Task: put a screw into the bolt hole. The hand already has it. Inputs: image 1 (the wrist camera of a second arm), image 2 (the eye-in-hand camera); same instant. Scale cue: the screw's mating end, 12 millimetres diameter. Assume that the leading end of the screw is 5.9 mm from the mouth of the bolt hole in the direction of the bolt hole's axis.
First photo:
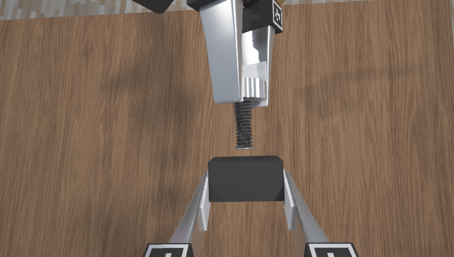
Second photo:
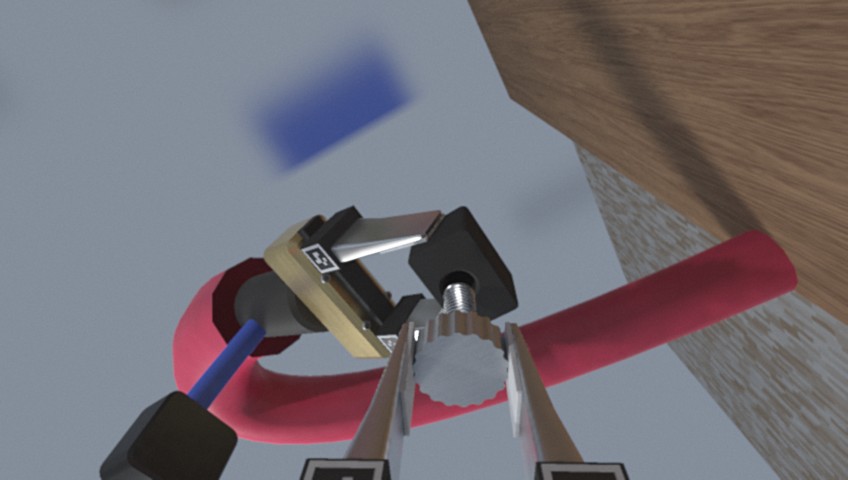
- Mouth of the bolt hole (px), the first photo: (244, 158)
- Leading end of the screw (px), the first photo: (244, 148)
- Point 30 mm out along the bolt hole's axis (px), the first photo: (243, 108)
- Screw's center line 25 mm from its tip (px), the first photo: (243, 106)
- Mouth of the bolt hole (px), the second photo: (459, 286)
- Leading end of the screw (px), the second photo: (459, 295)
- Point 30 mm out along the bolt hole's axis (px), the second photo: (460, 337)
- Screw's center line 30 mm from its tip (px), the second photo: (460, 350)
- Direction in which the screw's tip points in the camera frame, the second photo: [0.04, -0.44, 0.90]
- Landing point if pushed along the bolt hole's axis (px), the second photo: (459, 286)
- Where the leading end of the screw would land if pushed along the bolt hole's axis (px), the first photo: (244, 158)
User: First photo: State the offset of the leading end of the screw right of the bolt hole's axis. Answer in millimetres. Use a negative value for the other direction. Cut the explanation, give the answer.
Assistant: 0.0
